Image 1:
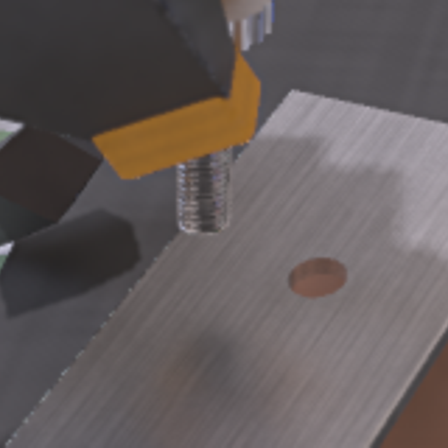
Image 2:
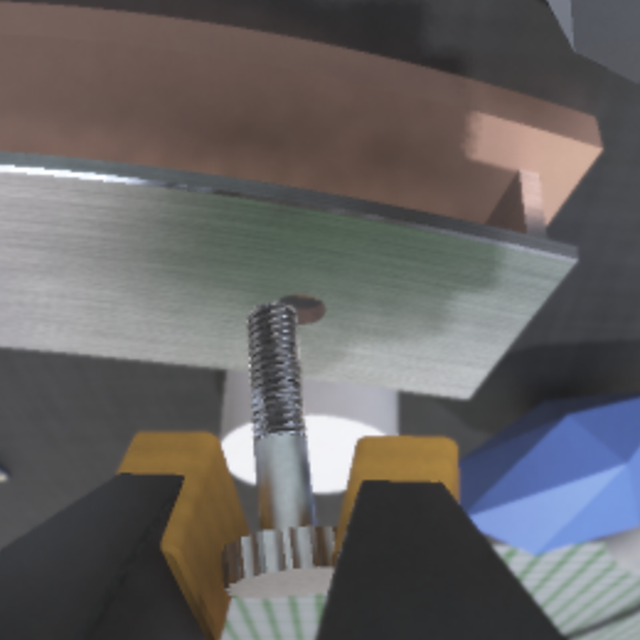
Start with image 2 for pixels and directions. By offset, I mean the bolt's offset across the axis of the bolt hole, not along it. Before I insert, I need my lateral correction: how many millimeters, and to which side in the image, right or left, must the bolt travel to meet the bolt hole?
3.4 mm, right
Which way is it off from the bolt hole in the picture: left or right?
Left
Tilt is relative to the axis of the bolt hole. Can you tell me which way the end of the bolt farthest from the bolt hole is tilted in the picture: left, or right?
Right
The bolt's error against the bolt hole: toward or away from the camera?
Toward
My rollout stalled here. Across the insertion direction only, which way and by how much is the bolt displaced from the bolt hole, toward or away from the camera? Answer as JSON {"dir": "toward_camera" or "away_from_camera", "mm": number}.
{"dir": "toward_camera", "mm": 11.7}
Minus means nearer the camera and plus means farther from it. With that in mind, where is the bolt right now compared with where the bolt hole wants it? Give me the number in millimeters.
-11.7 mm
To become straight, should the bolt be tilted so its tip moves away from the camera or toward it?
It should be tilted so its tip moves away from the camera.
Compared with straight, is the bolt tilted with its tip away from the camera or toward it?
It's tilted with its tip toward the camera.
